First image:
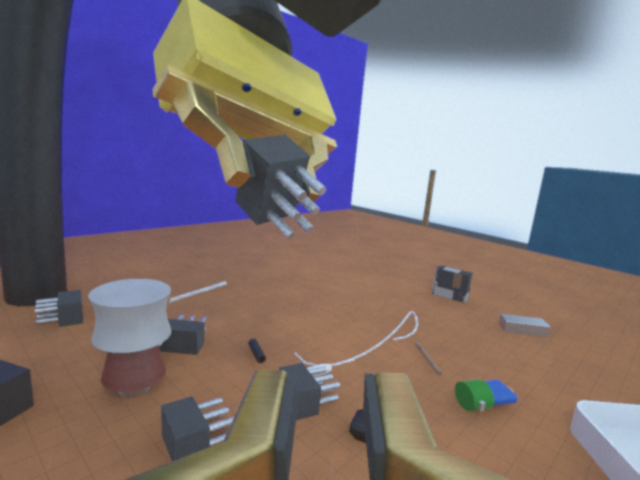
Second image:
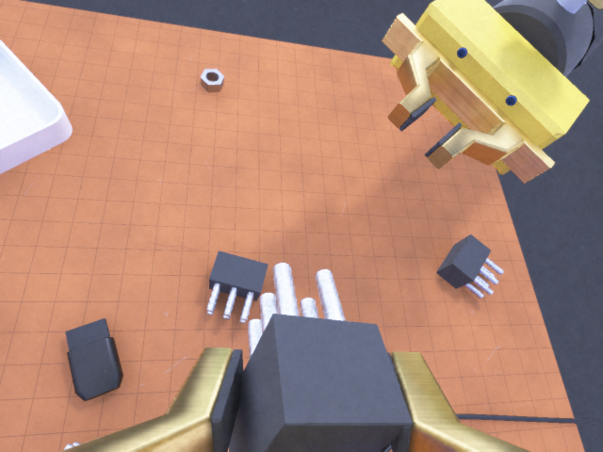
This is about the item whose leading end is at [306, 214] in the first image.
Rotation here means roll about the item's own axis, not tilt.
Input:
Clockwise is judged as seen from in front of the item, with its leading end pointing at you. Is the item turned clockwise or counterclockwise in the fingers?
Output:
counterclockwise
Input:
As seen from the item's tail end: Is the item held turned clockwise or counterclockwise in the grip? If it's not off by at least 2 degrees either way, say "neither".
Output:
clockwise
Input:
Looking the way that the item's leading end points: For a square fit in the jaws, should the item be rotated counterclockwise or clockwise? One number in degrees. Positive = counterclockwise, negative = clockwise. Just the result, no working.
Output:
21.6
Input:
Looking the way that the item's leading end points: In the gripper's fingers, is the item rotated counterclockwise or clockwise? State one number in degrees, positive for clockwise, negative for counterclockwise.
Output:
21.6
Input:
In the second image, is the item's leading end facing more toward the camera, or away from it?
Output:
away
